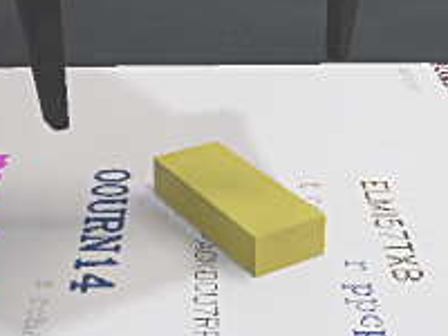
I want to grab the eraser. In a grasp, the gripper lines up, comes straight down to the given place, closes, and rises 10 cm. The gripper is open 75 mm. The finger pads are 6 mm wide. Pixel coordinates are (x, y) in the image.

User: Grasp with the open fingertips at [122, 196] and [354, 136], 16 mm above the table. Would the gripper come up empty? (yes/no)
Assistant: yes
